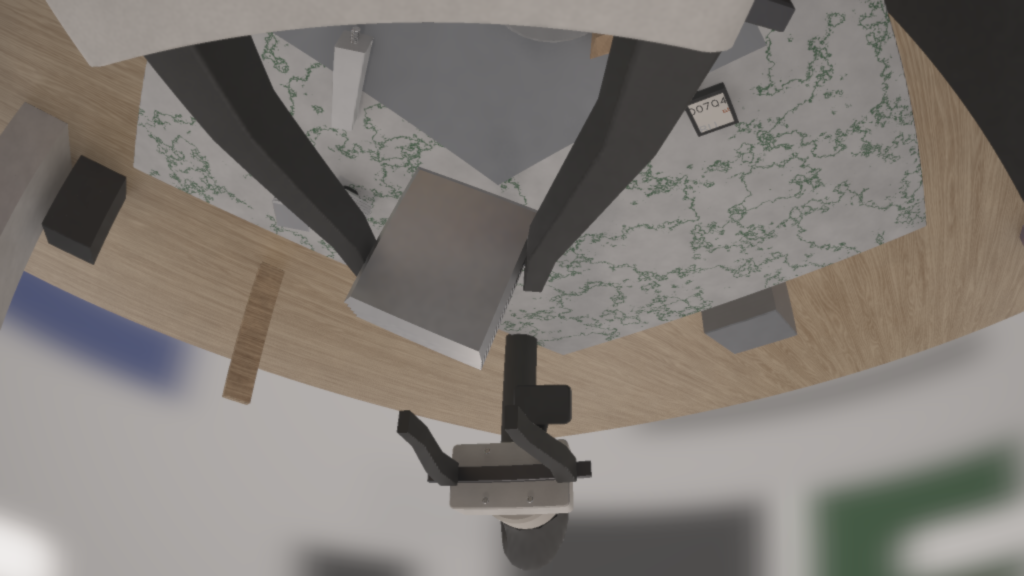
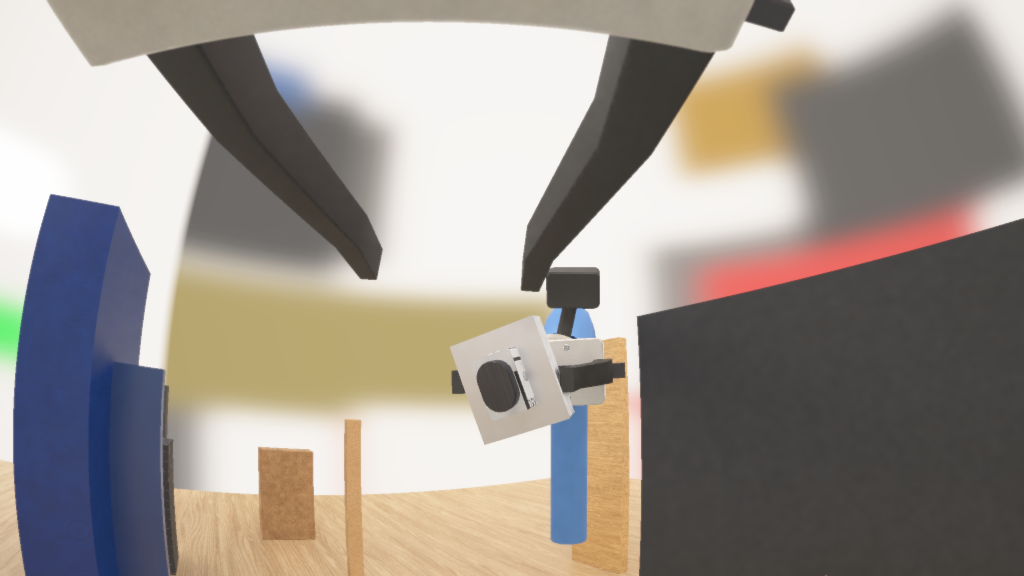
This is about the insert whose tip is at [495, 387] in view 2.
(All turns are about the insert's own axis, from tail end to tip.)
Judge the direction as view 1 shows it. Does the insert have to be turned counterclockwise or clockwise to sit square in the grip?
Counterclockwise
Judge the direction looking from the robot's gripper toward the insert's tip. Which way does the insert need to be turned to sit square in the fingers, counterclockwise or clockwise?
Counterclockwise
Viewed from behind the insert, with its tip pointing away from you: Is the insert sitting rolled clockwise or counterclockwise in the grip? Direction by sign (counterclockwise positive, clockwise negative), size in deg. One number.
-17.8
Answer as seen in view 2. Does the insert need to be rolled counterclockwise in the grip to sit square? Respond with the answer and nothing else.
No
